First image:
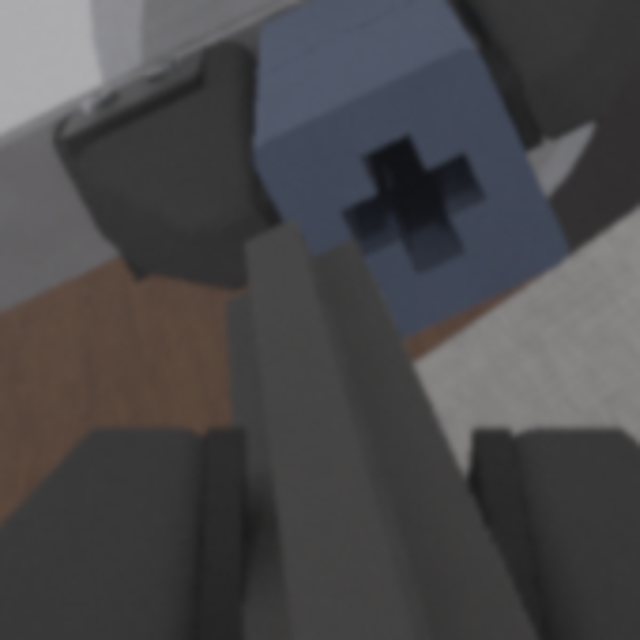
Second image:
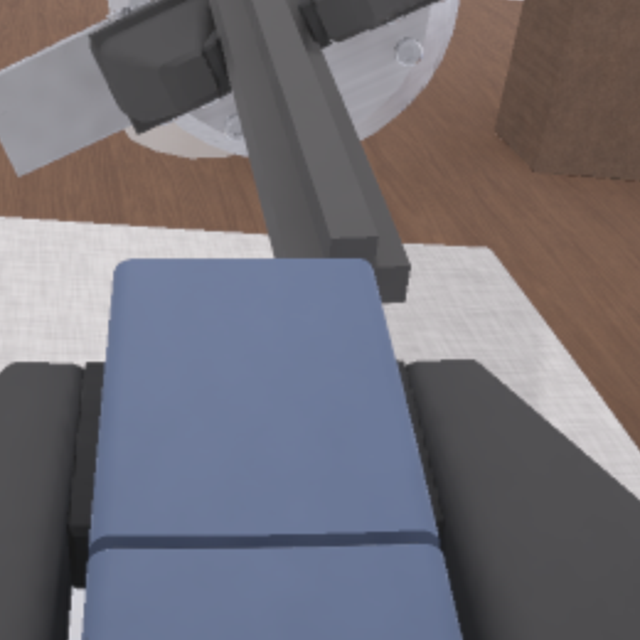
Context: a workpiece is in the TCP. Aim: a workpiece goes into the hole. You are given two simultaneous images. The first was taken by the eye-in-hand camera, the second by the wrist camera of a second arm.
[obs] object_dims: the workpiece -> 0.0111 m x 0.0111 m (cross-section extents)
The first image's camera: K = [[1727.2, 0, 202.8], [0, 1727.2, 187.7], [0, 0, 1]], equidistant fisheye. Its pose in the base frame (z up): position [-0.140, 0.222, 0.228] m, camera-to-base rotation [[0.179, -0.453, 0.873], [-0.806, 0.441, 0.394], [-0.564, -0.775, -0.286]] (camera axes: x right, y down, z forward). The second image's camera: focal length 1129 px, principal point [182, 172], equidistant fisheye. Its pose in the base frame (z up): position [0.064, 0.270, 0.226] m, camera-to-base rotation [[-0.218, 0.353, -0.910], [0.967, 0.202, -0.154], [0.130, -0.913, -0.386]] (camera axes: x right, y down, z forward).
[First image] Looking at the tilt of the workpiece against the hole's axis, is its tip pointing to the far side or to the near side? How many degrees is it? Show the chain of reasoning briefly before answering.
Tip at [301, 293]
50 mm back along its center line: [359, 523]
If it were straight, that would be at [312, 612]
The difference has a component of 79.6 px to the near side
At about 17.82 px/mm, that's 79.6 / 17.82 = 4.5 mm
Its tail end leans asin(4.5 / 50) = 5° that way, so its tip points to the far side
Final answer: Far side, 5°

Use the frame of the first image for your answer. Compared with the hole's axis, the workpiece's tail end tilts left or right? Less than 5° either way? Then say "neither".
neither

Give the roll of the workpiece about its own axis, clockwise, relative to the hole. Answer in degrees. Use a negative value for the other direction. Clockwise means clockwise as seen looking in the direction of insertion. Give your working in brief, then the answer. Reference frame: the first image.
Across its tip, its midline runs from [237, 325] to [366, 261]
Matched to the hole, that would run from [237, 325] to [366, 261]
So it's rolled about 0°
Final answer: 0

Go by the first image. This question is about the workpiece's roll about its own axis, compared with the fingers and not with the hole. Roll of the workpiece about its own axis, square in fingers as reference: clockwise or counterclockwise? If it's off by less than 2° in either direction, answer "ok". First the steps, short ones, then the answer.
Across its tip, its midline runs from [237, 325] to [366, 261]
Square in the fingers, that would run from [229, 294] to [373, 293]
So it's rolled about 27° counterclockwise
Final answer: Counterclockwise

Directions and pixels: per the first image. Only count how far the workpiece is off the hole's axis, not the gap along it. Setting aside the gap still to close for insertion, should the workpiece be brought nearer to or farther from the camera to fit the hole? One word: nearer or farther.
nearer

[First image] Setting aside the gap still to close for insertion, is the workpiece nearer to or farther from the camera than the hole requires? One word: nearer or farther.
farther
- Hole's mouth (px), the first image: [413, 205]
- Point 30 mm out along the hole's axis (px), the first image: [447, 329]
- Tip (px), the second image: [348, 287]
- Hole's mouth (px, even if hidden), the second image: [240, 362]
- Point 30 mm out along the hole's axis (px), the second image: [228, 183]
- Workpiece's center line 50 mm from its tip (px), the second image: [267, 42]
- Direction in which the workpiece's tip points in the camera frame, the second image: [0.08, 0.54, -0.84]
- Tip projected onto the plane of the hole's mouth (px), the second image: [364, 357]
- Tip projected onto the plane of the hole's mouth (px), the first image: [300, 254]
